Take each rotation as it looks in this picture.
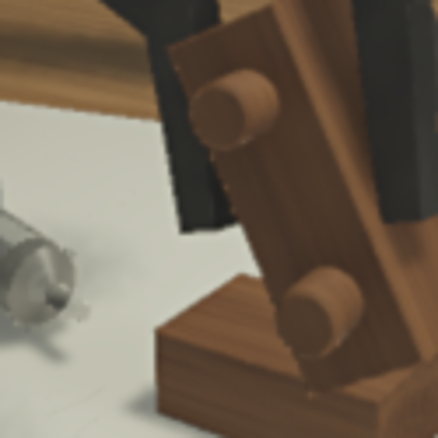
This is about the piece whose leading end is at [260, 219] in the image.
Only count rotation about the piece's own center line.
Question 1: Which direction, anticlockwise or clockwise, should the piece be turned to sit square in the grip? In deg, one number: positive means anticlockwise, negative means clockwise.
-14

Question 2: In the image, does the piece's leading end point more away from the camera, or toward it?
toward

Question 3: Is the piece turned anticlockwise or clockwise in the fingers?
anticlockwise
